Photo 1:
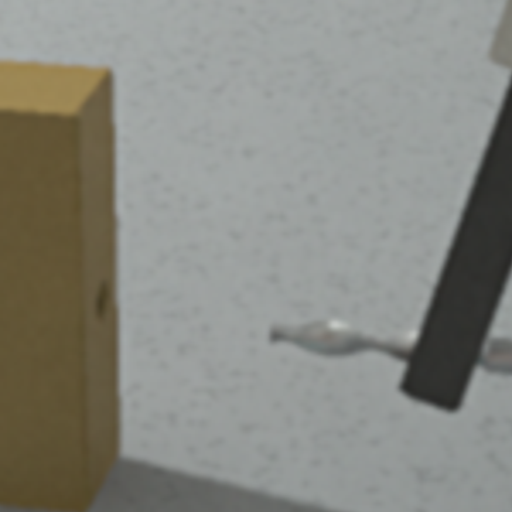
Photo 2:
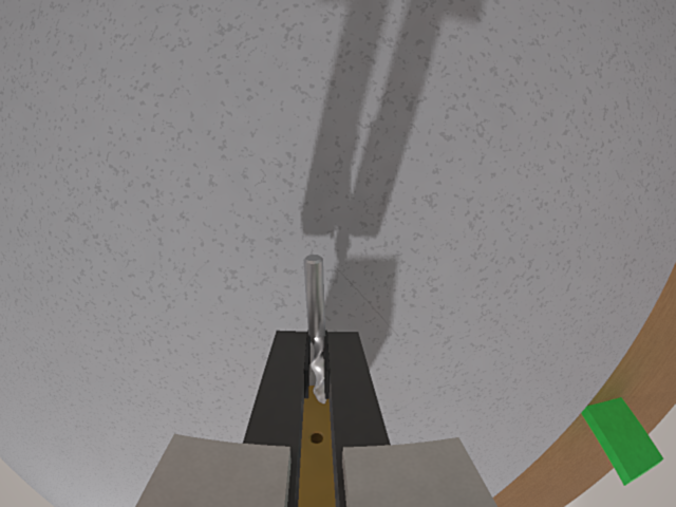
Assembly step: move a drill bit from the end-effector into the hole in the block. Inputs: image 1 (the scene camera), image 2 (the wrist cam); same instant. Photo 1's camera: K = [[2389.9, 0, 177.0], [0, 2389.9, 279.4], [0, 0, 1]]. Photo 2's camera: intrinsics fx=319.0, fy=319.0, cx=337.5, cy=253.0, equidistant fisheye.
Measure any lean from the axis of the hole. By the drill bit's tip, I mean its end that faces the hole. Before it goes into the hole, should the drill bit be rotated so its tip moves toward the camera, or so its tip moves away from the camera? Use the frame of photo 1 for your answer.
It should be rotated so its tip moves away from the camera.
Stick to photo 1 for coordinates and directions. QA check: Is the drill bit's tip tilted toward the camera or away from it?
The tip is tilted 2° toward the camera.
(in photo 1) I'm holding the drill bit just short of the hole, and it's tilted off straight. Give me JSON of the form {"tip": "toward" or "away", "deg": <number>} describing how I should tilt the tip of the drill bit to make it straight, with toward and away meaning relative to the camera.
{"tip": "away", "deg": 2}
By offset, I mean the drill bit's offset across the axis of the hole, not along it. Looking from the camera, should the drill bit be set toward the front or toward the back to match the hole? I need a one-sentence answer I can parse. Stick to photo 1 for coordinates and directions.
It should be set toward the back.
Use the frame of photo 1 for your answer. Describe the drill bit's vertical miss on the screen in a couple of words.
Too far down
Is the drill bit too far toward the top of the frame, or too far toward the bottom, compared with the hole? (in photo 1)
Too far toward the bottom
